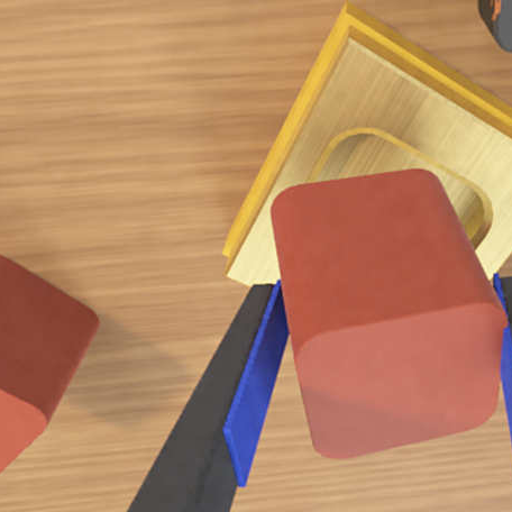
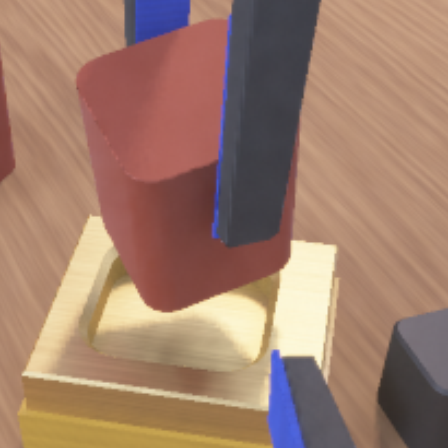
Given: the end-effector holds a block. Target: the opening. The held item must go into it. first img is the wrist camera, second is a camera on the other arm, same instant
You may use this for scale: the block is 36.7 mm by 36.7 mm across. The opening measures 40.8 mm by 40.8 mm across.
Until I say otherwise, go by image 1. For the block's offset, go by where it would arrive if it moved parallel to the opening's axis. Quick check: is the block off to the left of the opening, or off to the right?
It's off to the left.

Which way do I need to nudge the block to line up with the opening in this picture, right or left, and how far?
Right, 5.1 mm

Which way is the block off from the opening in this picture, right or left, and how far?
Left, 5.1 mm

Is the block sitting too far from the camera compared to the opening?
No

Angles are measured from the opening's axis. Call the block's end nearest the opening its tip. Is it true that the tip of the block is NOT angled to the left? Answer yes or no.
no

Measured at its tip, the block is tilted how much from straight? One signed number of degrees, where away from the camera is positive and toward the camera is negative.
-8°

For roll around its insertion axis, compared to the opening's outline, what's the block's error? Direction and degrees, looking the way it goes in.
Counterclockwise 34°

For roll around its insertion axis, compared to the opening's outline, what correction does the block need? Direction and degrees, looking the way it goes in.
Clockwise 34°

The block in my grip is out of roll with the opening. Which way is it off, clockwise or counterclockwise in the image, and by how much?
Counterclockwise, by 34°.
